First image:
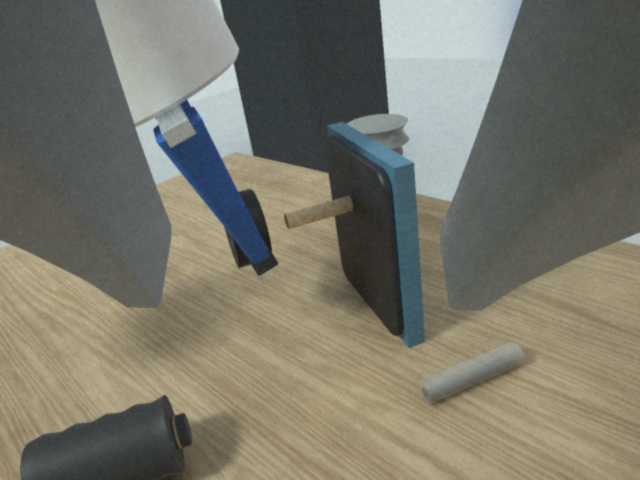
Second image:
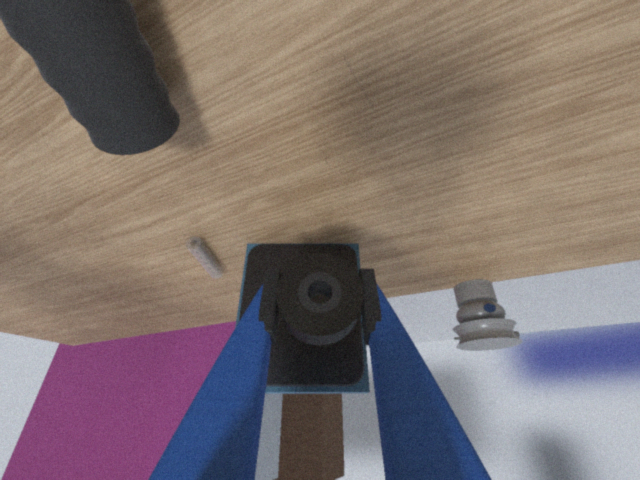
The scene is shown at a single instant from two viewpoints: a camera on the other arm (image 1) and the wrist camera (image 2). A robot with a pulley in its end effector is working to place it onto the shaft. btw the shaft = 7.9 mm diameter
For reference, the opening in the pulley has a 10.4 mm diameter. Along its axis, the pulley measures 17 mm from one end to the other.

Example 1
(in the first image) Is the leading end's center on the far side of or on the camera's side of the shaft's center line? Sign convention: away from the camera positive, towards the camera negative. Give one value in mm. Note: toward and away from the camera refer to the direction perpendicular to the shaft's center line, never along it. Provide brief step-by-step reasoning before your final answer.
The first image: leading end at (261, 223), shaft at (286, 221)
The second image: leading end at (320, 305), shaft at (309, 312)
Let g be the gap along the axis, d the offset away from the first image's camera, and s the offset downward in the first image
s ≈ -2.5 mm
In the first image it looks 12.3 mm out along the axis: 0.98 g + 0.18 d = 12.3
In the second image it looks 5.1 mm across the axis (right is positive): 0.94 d - 0.33 s = 5.1
Solving: g = 11.7 mm, d = 4.5 mm
Answer: 4.5
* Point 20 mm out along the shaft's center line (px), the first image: (247, 232)
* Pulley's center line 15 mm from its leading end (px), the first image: (232, 231)
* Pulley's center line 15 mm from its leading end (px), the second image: (320, 293)
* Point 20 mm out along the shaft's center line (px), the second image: (308, 298)
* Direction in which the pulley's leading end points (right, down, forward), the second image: [0.00, 0.52, 0.86]
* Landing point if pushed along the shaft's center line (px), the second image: (320, 313)
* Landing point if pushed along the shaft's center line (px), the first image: (283, 217)
